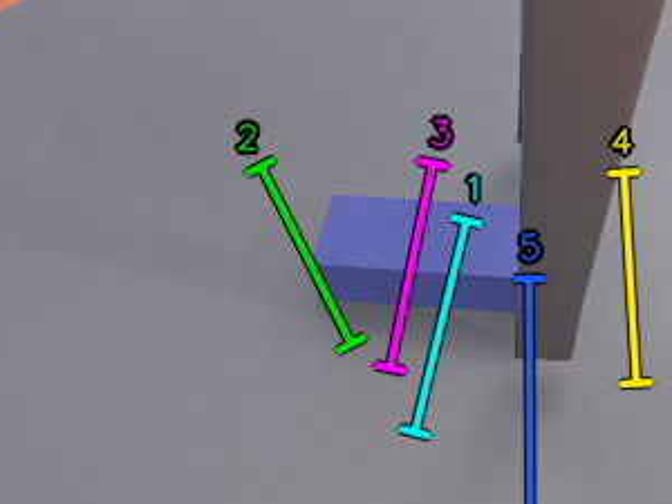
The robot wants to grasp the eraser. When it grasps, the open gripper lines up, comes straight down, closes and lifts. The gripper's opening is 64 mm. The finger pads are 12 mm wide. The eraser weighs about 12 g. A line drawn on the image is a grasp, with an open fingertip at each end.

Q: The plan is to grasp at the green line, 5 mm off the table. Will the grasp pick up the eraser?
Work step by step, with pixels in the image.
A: Open fingertips: (260, 166) and (351, 343)
Way in: clear.
The fingers overlap it by 7 mm from their tips.
They meet a corner or a slope.
That's too steep for friction to hold.
Answer: No.
